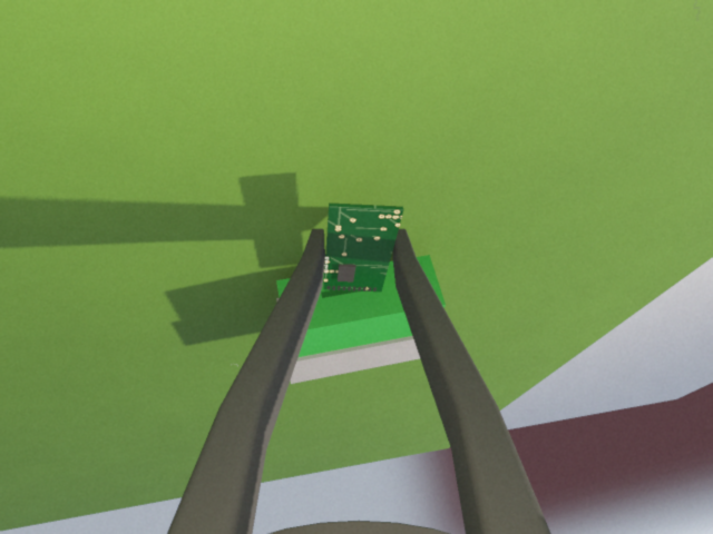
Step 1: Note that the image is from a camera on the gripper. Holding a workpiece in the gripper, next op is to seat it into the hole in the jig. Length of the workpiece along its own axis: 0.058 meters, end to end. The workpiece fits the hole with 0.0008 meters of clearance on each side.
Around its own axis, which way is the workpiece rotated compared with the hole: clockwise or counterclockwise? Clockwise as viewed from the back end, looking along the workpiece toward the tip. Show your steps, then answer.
Across its tip, its midline runs from x=323, y=288 to x=381, y=290
Matched to the hole, that would run from x=323, y=293 to x=380, y=284
So it's rolled about 12° clockwise
So: Clockwise
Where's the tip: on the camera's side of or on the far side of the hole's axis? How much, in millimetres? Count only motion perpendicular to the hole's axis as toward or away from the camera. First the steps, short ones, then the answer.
Tip at x=352, y=289, hole at x=351, y=289
Gap along the axis ≈ 3.1 mm
Pushed straight in, it lands at x=352, y=292
Its miss has a component of 3.2 px towards the camera
Scale that way ≈ 2.23 px/mm
Offset = 3.2 / 2.23 = 1.4 mm
So: 1.4 mm to the camera's side
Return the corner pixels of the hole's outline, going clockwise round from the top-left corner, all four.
x=320, y=291, x=380, y=281, x=382, y=287, x=322, y=298
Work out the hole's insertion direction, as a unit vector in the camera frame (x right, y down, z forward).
[-0.04, 0.51, 0.86]
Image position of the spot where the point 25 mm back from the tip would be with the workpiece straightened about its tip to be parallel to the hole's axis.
x=354, y=257
